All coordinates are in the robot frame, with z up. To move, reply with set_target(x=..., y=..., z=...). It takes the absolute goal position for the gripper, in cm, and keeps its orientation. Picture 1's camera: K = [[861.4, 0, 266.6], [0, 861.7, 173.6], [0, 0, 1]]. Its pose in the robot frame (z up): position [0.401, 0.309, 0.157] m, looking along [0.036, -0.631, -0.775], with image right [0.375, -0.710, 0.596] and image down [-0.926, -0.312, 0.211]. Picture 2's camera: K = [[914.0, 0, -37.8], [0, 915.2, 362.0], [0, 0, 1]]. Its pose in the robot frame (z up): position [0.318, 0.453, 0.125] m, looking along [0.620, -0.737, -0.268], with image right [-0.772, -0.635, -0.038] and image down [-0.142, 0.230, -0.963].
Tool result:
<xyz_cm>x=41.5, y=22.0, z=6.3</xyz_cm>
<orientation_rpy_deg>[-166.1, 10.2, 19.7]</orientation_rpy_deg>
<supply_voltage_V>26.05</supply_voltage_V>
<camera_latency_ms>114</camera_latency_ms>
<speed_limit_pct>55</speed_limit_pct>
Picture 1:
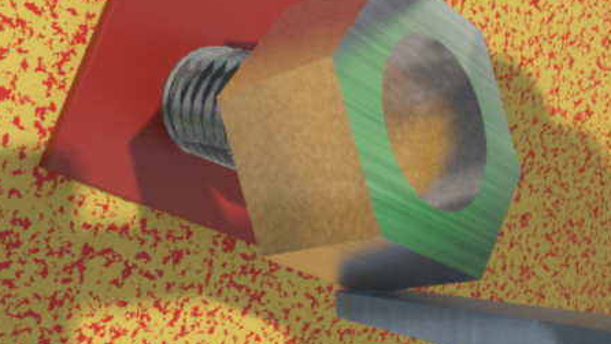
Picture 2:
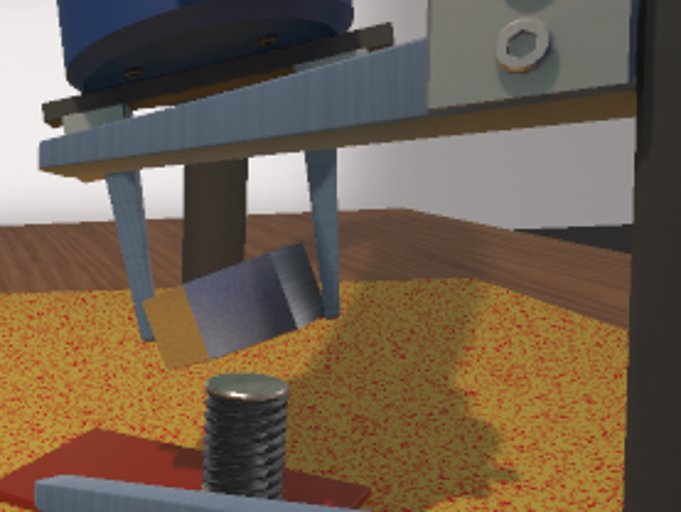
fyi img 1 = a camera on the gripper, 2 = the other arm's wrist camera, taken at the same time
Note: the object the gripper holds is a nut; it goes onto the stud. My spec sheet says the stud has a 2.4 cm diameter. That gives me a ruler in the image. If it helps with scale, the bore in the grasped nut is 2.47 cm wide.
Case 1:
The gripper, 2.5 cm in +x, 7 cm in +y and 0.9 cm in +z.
set_target(x=44.0, y=29.0, z=7.2)
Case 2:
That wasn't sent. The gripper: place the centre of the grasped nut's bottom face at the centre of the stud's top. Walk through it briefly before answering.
Now at x=41.5, y=22.0, z=6.3
Move by x=0.5, y=-1.5, z=-1.6
x: 41.5 + 0.5 = 42.0
y: 22.0 - 1.5 = 20.5
z: 6.3 - 1.6 = 4.7
Final answer: set_target(x=42.0, y=20.5, z=4.7)
